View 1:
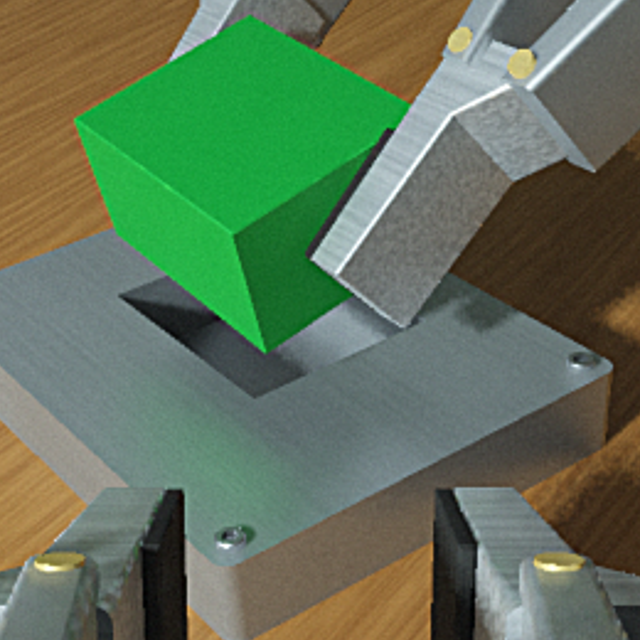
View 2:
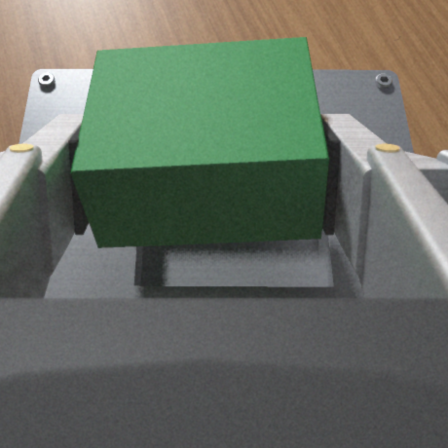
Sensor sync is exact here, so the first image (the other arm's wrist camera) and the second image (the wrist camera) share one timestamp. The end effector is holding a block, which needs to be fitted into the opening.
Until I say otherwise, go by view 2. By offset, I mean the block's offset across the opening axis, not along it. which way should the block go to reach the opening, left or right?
right

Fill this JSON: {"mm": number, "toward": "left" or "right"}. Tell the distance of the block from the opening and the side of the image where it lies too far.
{"mm": 7, "toward": "left"}

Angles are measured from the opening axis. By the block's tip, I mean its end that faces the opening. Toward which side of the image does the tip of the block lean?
Right

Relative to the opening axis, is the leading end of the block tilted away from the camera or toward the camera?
Toward

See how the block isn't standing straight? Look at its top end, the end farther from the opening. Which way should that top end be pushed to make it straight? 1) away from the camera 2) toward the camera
2

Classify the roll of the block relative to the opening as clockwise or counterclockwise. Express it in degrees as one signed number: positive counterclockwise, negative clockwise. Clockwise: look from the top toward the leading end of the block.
0
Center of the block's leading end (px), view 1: [273, 236]
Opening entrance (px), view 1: [267, 307]
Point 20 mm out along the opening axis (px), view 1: [258, 222]
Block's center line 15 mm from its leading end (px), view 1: [257, 175]
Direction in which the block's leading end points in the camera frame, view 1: [0.19, 0.58, 0.79]
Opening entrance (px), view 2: [232, 214]
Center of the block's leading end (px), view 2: [208, 178]
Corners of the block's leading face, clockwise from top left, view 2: [117, 127], [302, 117], [321, 239], [98, 249]
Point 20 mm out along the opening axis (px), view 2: [235, 181]
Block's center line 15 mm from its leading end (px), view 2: [204, 138]
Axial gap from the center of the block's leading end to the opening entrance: 20 mm
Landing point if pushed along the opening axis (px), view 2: [208, 211]
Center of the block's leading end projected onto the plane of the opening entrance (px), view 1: [281, 321]

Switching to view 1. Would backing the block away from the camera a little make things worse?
No

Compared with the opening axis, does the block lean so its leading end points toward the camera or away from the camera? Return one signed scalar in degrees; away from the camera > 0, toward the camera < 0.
10

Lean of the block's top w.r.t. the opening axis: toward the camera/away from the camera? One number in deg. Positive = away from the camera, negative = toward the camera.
-10
